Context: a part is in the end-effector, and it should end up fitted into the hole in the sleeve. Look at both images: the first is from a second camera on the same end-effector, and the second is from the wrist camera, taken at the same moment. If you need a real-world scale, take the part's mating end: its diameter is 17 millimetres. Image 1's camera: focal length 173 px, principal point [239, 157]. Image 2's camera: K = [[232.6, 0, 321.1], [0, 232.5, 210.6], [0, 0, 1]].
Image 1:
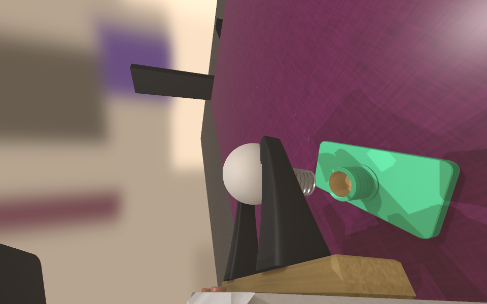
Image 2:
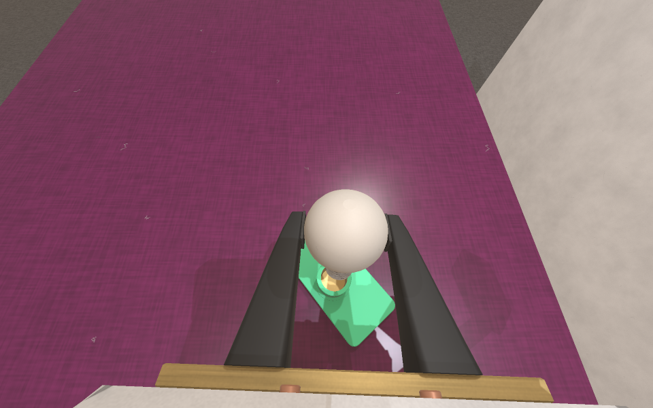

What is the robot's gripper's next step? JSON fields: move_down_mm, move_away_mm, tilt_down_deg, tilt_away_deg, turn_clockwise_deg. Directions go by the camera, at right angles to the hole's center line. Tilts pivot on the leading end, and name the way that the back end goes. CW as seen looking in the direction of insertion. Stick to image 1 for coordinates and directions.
{"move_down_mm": 2.3, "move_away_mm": 0.2, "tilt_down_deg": 13, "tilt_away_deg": -6, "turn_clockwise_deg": 0}
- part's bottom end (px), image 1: [308, 183]
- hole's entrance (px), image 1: [339, 184]
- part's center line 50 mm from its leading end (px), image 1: [236, 170]
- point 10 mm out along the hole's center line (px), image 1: [328, 184]
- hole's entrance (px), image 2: [334, 277]
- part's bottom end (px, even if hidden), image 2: [339, 267]
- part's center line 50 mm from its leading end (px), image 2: [347, 216]
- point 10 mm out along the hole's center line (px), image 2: [335, 275]
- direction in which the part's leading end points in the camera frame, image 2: [-0.01, 0.62, 0.78]
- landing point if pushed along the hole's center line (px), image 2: [335, 274]
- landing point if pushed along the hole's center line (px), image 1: [339, 180]
